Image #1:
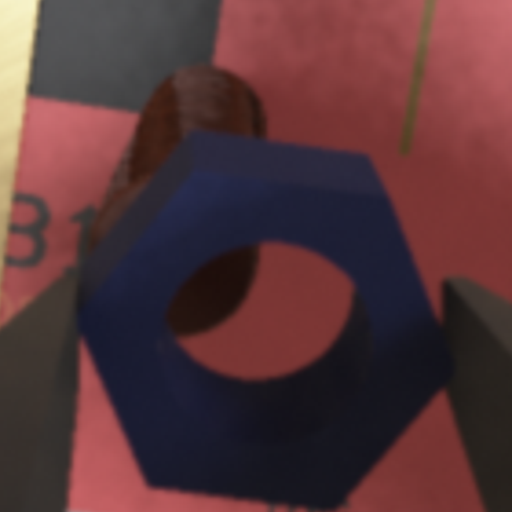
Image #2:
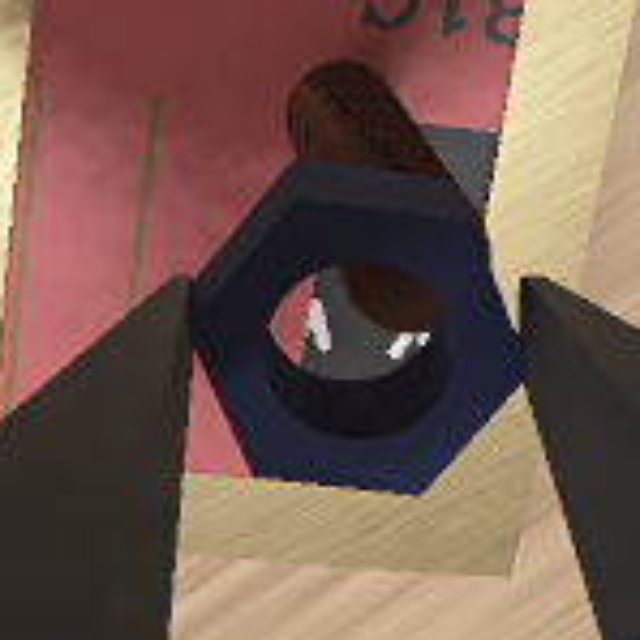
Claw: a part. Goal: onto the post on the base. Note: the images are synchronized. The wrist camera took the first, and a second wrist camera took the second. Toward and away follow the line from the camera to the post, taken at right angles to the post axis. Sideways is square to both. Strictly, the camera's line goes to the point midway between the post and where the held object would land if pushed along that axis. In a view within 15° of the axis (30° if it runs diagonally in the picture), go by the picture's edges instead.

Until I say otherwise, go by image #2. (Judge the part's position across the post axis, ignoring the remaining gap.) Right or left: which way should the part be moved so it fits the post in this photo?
right
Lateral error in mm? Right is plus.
-9 mm
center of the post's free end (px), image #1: [172, 258]
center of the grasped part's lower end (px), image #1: [256, 287]
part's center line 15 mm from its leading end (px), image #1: [265, 338]
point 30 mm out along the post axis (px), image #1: [151, 344]
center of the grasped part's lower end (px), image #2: [351, 300]
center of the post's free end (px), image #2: [417, 265]
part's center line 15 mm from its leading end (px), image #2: [359, 346]
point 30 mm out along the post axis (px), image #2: [464, 361]
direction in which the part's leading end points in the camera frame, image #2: [0.00, -0.20, 0.98]
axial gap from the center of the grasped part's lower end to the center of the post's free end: 11 mm
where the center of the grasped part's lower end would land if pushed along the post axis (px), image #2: [340, 268]
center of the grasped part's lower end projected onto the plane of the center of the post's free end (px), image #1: [257, 258]
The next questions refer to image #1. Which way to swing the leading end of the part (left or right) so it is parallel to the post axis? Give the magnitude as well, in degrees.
right, 4 degrees
